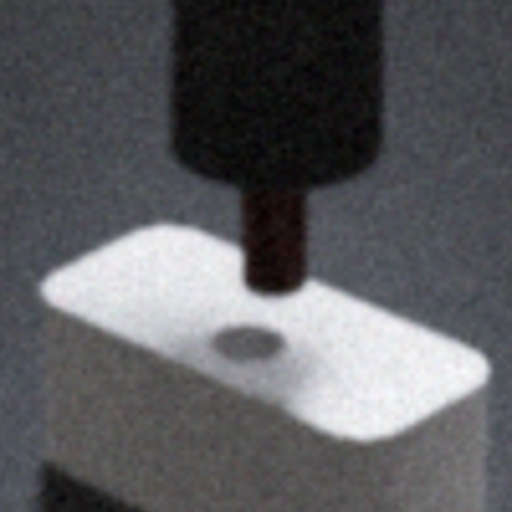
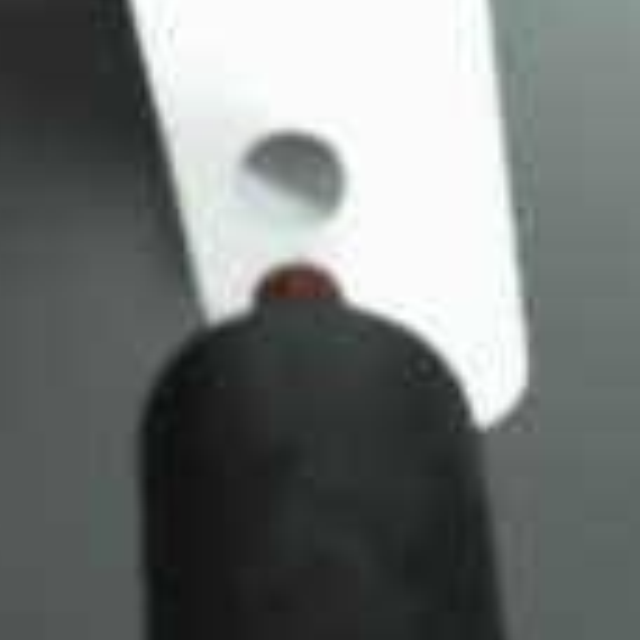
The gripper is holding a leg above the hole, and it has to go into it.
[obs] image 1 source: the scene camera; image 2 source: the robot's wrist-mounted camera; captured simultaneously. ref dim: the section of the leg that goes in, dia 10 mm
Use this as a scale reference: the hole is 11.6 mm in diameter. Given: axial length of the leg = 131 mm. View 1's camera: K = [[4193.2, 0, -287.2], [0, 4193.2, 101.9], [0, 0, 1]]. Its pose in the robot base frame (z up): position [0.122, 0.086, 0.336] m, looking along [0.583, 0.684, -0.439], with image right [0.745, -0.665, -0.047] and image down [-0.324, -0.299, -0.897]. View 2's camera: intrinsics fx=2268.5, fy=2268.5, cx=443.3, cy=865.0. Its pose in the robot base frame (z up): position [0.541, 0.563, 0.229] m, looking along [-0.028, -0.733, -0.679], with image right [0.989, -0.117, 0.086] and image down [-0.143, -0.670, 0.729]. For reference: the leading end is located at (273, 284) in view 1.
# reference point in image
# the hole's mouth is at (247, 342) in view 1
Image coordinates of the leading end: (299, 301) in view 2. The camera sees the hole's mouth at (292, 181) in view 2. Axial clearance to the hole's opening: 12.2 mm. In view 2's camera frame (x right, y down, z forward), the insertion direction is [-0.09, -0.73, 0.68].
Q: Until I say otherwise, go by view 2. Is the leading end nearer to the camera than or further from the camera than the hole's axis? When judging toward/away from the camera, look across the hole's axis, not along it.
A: further
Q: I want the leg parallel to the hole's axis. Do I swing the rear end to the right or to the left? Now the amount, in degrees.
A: 0°
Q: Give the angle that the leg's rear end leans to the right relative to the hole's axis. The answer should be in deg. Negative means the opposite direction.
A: 0
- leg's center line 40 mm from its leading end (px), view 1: (276, 35)
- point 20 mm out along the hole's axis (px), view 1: (248, 222)
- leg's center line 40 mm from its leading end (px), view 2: (319, 568)
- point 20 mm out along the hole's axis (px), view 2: (301, 295)
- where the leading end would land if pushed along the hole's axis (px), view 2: (293, 233)
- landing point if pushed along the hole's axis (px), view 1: (272, 357)
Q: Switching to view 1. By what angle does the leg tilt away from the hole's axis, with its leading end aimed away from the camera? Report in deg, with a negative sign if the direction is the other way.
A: 0
